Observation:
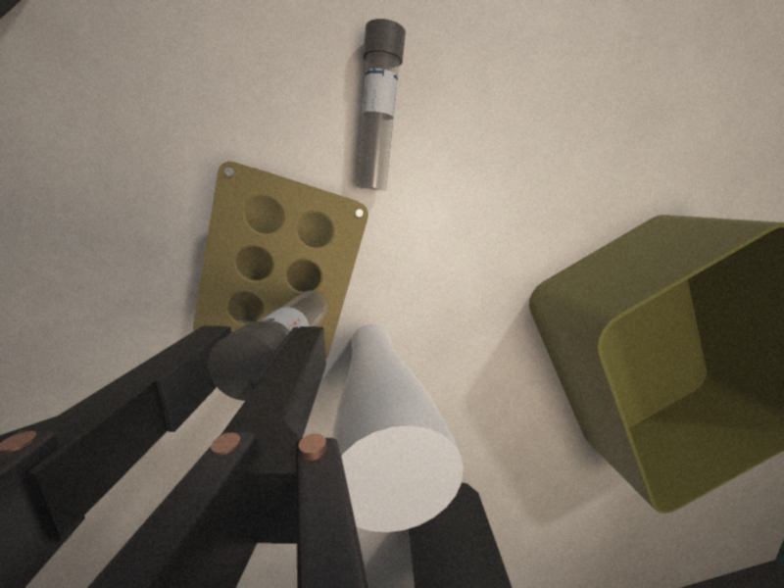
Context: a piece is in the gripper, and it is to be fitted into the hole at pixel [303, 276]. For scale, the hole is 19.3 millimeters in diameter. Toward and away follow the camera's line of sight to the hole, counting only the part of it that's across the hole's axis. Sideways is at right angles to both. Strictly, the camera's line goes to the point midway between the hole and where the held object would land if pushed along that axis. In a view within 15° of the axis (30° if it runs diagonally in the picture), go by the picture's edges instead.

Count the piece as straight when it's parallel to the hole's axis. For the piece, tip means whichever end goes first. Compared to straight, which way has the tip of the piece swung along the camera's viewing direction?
Away from the camera

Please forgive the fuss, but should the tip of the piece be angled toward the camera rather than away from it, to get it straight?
Yes

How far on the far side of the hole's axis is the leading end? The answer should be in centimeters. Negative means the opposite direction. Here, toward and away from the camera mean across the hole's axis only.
+1.38

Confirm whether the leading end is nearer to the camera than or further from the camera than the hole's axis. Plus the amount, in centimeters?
further, 1.38 cm

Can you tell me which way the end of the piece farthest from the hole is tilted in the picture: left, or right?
Left

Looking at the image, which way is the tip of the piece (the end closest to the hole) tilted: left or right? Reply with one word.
right

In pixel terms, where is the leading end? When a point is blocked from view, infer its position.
x=311, y=306

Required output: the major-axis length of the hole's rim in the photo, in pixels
35 px

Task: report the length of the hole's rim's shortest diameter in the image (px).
32 px

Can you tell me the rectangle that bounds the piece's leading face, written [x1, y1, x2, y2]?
[297, 291, 326, 320]

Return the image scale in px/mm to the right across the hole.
1.8

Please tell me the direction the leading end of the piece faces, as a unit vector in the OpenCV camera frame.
[0.00, -0.19, 0.98]

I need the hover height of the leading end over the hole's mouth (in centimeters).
0.49 cm

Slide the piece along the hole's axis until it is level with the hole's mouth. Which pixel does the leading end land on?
x=312, y=303

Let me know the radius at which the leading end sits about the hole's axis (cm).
1.68 cm
